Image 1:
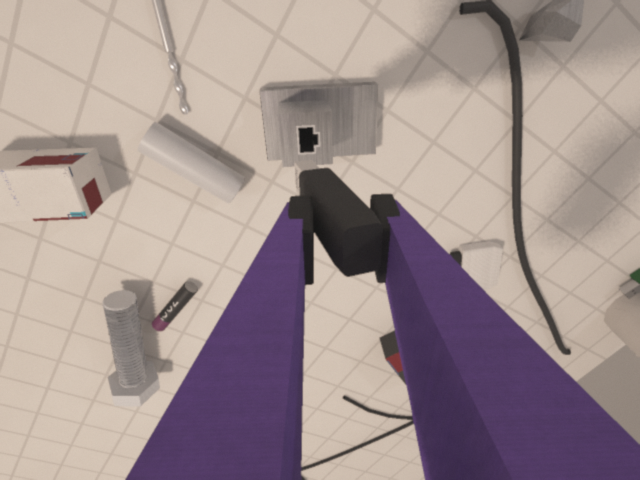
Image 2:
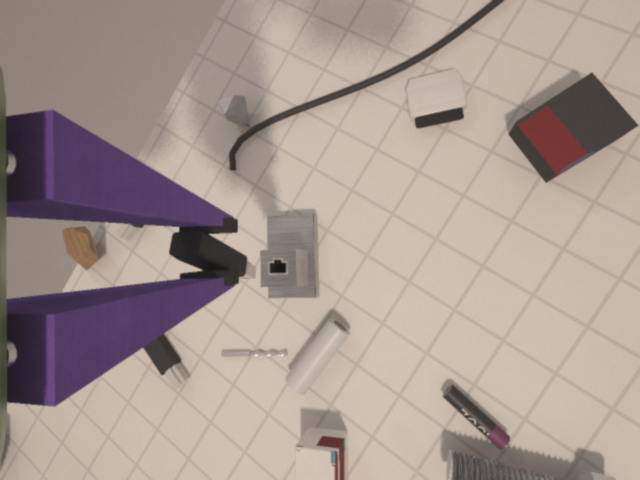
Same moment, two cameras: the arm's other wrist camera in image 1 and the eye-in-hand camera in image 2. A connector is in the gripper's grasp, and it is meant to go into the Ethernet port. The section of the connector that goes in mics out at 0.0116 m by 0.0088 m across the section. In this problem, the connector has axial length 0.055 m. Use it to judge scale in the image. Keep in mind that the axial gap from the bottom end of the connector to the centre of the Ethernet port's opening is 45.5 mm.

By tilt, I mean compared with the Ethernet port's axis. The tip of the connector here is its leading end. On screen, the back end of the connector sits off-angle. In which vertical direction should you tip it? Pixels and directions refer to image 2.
Down
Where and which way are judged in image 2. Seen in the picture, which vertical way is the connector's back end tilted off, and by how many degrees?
Up, 13.1°
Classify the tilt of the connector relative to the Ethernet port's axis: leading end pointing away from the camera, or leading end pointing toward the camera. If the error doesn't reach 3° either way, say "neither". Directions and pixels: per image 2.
neither
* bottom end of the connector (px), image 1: (303, 175)
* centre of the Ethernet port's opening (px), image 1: (306, 140)
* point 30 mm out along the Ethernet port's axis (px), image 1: (309, 161)
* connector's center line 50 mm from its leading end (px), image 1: (354, 240)
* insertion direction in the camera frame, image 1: [-0.09, -0.51, 0.86]
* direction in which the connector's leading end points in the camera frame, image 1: [-0.31, -0.47, 0.82]
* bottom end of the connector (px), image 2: (246, 273)
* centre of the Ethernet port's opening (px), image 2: (278, 268)
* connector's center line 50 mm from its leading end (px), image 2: (192, 246)
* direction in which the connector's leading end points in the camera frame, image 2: [0.27, 0.31, 0.91]
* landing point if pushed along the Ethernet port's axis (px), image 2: (278, 272)
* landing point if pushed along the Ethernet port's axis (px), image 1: (300, 140)
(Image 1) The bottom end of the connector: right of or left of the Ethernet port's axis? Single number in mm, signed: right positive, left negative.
-3
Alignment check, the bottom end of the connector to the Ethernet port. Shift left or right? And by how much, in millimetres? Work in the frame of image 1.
right, 3 mm
